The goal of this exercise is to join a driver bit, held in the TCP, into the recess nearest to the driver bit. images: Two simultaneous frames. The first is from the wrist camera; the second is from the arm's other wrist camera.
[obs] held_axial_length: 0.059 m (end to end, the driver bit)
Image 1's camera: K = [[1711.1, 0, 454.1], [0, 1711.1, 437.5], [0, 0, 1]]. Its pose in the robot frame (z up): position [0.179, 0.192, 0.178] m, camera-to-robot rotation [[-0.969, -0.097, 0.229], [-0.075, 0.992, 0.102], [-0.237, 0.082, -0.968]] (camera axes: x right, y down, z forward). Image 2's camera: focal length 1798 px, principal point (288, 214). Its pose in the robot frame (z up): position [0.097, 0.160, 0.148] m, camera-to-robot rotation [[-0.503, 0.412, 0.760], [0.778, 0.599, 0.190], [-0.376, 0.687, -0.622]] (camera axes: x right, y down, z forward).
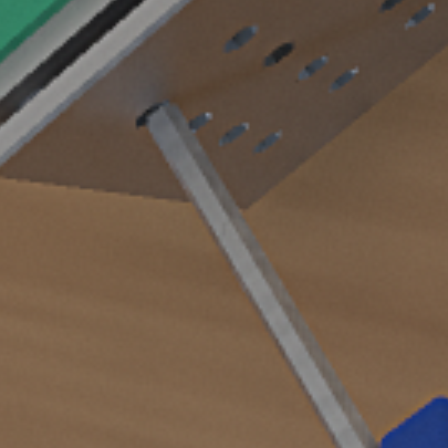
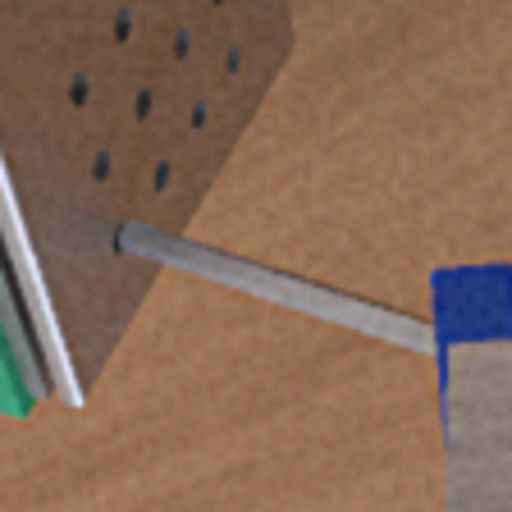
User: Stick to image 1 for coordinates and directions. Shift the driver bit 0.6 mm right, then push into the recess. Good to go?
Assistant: Not yet. That move goes the wrong way. Tilt the driver bit's back end 5° right and 4° away from the camera, pivoting on its leading end. Turn it 3° counterclockwise, as seen from its back end. Move the driver bit 0.6 mm left. Then slide it straight in.
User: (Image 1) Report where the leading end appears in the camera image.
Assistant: (160, 113)
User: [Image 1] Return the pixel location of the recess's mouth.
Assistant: (152, 114)
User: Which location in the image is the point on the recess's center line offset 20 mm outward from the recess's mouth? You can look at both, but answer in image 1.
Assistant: (295, 313)
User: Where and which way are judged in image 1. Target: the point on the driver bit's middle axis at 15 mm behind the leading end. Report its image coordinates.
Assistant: (252, 268)
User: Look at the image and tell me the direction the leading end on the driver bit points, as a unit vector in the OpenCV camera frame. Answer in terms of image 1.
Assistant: [-0.51, -0.85, 0.15]
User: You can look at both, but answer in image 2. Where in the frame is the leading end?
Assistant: (125, 233)
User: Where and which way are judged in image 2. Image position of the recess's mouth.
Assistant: (121, 239)
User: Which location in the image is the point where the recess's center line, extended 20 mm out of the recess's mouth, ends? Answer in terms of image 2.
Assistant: (314, 278)
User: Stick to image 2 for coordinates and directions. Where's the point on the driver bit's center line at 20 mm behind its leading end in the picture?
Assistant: (310, 296)
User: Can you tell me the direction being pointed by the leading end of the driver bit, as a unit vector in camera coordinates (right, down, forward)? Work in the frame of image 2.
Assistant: [-0.88, -0.28, 0.37]
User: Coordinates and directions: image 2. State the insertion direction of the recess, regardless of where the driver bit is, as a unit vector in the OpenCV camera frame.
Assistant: [-0.92, -0.18, 0.36]
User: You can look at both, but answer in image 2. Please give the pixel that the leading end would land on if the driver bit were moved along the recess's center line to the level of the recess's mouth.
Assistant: (122, 233)
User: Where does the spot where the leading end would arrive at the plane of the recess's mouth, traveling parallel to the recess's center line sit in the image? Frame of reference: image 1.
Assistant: (158, 110)
